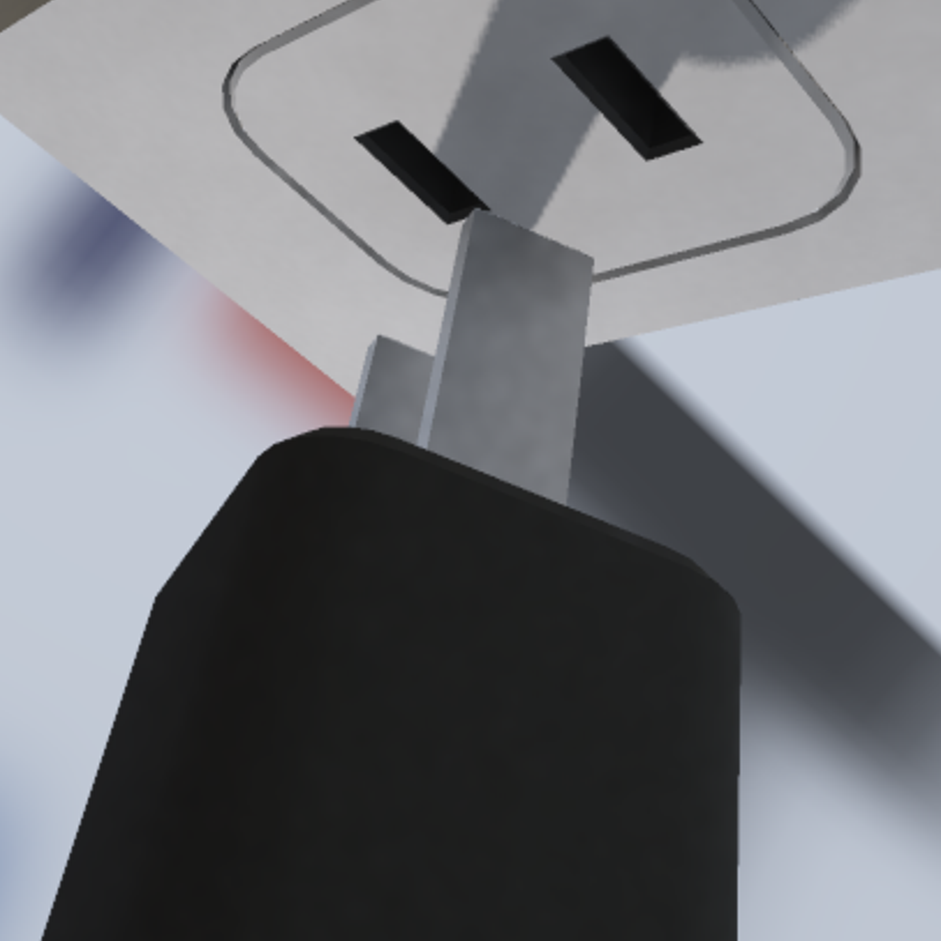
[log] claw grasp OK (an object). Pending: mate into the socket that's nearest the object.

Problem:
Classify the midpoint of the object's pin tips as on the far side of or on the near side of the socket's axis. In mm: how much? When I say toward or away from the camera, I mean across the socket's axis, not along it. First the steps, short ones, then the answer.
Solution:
Tip at [474, 300], socket at [519, 140]
Gap along the axis ≈ 5.0 mm
Pushed straight in, it lands at [492, 224]
Its miss has a component of 88.1 px to the far side
Scale that way ≈ 11.91 px/mm
Offset = 88.1 / 11.91 = 7.4 mm
Answer: Far side, 7.4 mm
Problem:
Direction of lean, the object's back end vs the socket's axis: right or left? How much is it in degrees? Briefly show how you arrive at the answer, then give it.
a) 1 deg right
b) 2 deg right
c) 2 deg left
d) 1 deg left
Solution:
Tip at [474, 300]
20 mm back along its center line: [401, 684]
If it were straight, that would be at [380, 689]
The difference has a component of 18.6 px right
At about 24.25 px/mm, that's 18.6 / 24.25 = 0.8 mm
Its back end leans asin(0.8 / 20) = 2° that way, so its tip points left
Answer: b
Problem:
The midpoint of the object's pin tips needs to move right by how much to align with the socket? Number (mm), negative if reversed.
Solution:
0.3
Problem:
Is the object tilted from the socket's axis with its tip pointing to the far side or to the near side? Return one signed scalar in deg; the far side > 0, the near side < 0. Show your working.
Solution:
Tip at [474, 300]
20 mm back along its center line: [401, 684]
If it were straight, that would be at [380, 689]
The difference has a component of 8.9 px to the near side
At about 7.49 px/mm, that's 8.9 / 7.49 = 1.2 mm
Its back end leans asin(1.2 / 20) = 3° that way, so its tip points to the far side
Answer: 3
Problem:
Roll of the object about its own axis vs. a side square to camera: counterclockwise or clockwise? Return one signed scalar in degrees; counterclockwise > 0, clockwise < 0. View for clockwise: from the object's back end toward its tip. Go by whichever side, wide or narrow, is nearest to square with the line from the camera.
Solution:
-18
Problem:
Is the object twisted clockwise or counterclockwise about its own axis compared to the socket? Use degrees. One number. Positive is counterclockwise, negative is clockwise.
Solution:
28
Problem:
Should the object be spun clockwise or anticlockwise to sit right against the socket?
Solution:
clockwise
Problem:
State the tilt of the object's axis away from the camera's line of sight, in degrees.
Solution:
54 deg
